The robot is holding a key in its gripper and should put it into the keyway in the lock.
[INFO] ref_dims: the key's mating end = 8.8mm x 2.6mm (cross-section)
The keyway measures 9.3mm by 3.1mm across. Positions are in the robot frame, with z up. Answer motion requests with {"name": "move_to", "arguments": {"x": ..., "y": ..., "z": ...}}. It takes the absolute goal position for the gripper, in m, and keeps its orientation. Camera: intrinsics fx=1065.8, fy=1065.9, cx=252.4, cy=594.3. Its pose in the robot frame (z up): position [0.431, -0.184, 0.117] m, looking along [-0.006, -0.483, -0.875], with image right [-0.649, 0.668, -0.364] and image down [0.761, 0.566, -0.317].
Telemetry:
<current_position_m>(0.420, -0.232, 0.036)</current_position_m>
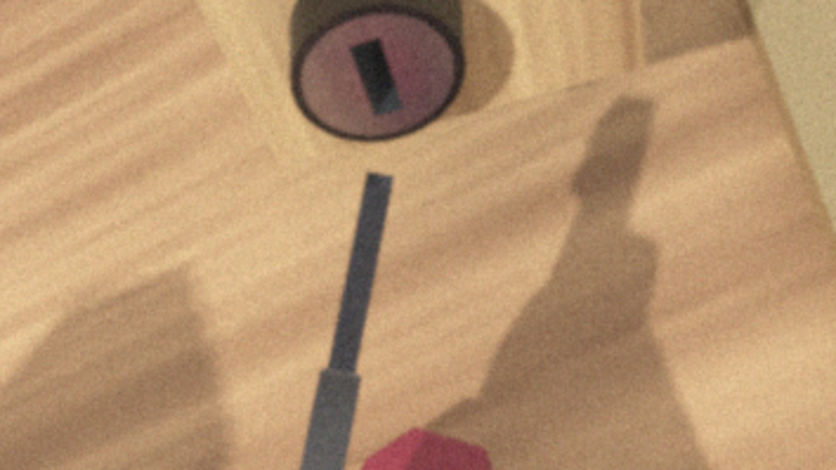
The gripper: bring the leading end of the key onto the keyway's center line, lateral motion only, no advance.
{"name": "move_to", "arguments": {"x": 0.420, "y": -0.232, "z": 0.036}}
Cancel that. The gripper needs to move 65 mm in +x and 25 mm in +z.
{"name": "move_to", "arguments": {"x": 0.485, "y": -0.232, "z": 0.061}}
